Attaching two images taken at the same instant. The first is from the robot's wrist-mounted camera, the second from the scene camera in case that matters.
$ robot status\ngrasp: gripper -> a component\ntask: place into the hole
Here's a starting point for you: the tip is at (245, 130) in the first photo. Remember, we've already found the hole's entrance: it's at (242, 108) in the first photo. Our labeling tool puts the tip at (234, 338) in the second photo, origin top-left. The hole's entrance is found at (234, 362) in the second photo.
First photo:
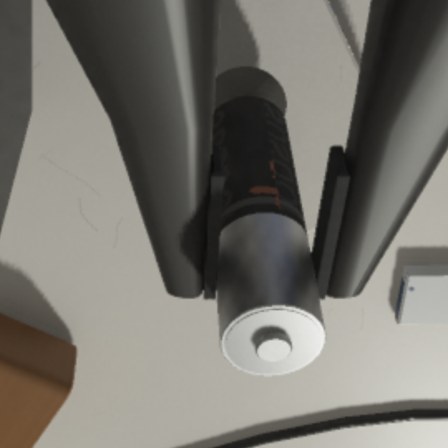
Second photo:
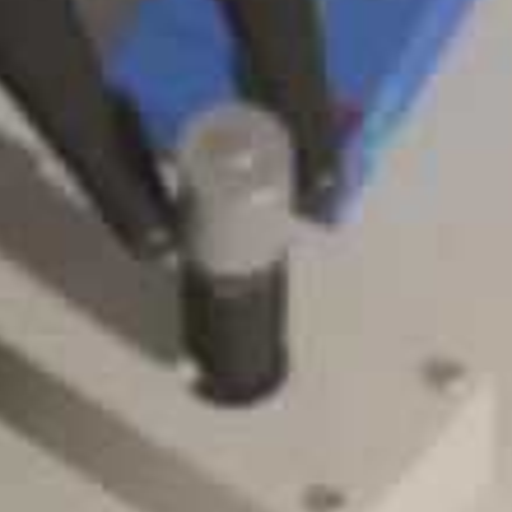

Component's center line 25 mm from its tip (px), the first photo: (257, 223)
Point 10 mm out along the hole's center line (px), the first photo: (247, 133)
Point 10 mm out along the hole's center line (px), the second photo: (230, 320)
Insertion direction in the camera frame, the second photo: [-0.05, 0.49, 0.87]
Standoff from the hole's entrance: 7.1 mm
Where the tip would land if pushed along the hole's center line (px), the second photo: (237, 367)
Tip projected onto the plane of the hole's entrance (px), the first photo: (242, 113)
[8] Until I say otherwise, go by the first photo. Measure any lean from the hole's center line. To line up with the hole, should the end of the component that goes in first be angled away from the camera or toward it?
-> away
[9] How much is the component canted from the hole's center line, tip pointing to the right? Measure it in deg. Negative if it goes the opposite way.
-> 1
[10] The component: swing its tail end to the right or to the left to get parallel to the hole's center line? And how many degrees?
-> Right, 1°
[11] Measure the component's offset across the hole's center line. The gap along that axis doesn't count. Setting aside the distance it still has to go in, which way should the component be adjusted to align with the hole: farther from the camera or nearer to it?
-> Nearer
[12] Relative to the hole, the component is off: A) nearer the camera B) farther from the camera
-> B
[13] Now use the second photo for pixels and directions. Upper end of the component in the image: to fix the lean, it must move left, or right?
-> left
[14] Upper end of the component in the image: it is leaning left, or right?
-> right
